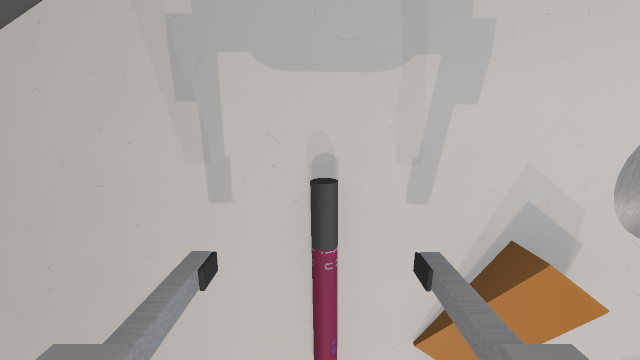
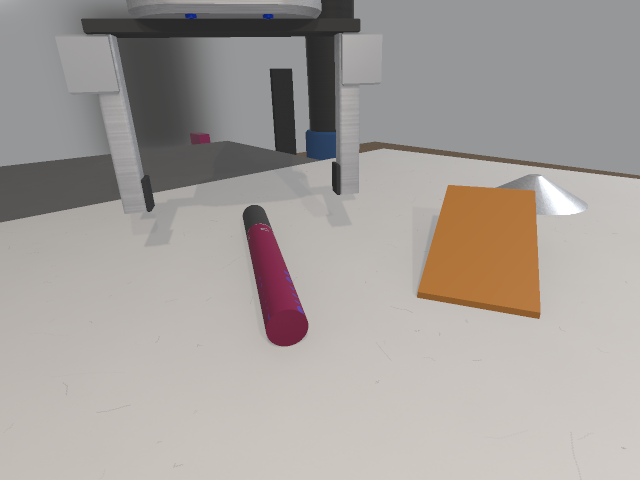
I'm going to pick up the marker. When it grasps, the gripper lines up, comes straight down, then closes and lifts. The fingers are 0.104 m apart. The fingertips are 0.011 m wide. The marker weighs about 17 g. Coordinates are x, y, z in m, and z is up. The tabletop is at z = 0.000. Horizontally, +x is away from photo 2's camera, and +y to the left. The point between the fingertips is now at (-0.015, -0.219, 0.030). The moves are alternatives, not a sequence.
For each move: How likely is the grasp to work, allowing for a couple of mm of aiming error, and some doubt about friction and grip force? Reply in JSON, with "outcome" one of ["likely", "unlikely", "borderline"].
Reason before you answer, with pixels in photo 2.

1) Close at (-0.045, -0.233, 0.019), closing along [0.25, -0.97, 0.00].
Open fingertips: (161, 248) and (361, 225)
Their height above the table: 0.019 m
Way in: clear.
Between the pads: nothing. They close 0.003 m short of it.
Answer: {"outcome": "unlikely"}

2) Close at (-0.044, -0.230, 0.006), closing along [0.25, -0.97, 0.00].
Open fingertips: (160, 271) and (355, 246)
Their height above the table: 0.006 m
Way in: clear.
The fingers overlap it by 0.010 m from their tips.
Width at the pads: 0.015 m
Once gripped, the pads press on it head-on.
Weight: about 17 g
Center of mass: (265, 254), 0.001 m horizontally from the middle of where it's gripped
The pads can hold that.
Answer: {"outcome": "likely"}

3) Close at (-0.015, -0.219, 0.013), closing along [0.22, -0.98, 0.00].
Open fingertips: (159, 237) and (334, 219)
Their height above the table: 0.013 m
Way in: clear.
The fingers overlap it by 0.003 m from their tips.
They meet a corner or a slope.
That's too steep for friction to hold.
Answer: {"outcome": "unlikely"}

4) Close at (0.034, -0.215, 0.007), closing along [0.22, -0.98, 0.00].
Open fingertips: (182, 220) and (327, 206)
Their height above the table: 0.007 m
Way in: clear.
Between the pads: nothing. They close 0.004 m to the side of it.
Answer: {"outcome": "unlikely"}
